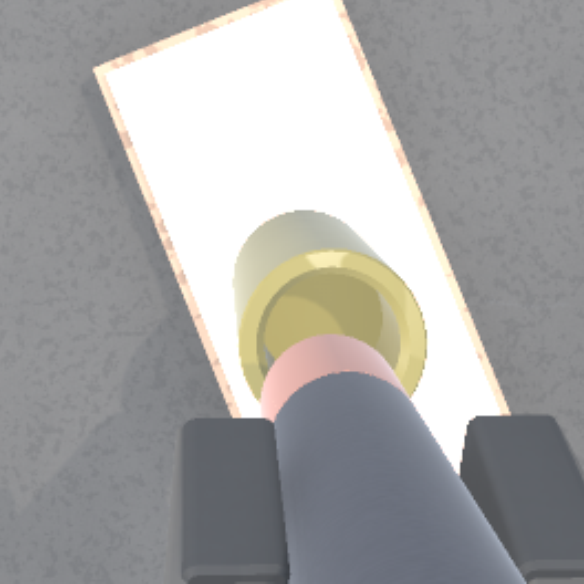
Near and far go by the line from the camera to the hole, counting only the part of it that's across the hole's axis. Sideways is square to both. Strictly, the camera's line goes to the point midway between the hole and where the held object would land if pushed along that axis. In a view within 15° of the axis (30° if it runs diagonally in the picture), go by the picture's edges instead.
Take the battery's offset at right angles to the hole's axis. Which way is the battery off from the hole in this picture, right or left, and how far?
Left, 3.6 mm
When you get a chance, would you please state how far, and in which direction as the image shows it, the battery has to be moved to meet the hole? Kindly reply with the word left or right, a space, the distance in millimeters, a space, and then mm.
right 3.6 mm
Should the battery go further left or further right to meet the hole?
right
